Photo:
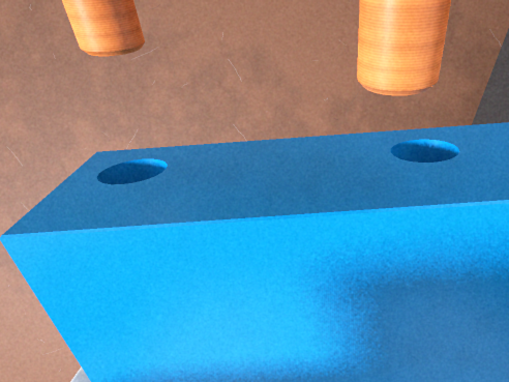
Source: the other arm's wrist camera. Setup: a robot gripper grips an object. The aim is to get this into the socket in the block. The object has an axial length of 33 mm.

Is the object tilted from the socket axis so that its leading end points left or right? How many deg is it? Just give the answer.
1 deg left
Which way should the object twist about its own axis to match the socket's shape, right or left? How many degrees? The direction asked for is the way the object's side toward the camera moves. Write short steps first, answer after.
Across its leading end, its midline runs from (93, 46) to (434, 89)
Matched to the socket, that would run from (35, 71) to (436, 58)
So it's rolled about 29° left
Answer: 29 deg right
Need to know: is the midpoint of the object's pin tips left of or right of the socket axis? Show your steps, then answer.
Leading end at (237, 64), socket at (278, 160)
Gap along the axis ≈ 11.0 mm
Pushed straight in, it lands at (253, 160)
Its miss has a component of 24.9 px left
Scale that way ≈ 7.66 px/mm
Offset = 24.9 / 7.66 = 3.3 mm
Answer: left
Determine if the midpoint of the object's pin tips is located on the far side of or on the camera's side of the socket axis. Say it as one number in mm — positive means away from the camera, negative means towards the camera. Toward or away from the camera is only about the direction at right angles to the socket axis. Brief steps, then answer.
Leading end at (237, 64), socket at (278, 160)
Gap along the axis ≈ 11.0 mm
Pushed straight in, it lands at (253, 160)
Its miss has a component of 2.6 px away from the camera
Scale that way ≈ 2.66 px/mm
Offset = 2.6 / 2.66 = 1.0 mm
Answer: +1.0
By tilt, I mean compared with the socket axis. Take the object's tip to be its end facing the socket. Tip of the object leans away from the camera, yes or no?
Yes
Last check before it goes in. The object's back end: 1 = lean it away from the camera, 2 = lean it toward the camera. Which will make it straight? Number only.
1
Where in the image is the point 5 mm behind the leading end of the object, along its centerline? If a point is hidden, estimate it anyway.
(229, 11)
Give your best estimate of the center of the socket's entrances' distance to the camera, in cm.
5.7 cm
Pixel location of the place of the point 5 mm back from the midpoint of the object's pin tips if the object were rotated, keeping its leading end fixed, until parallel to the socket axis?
(228, 10)
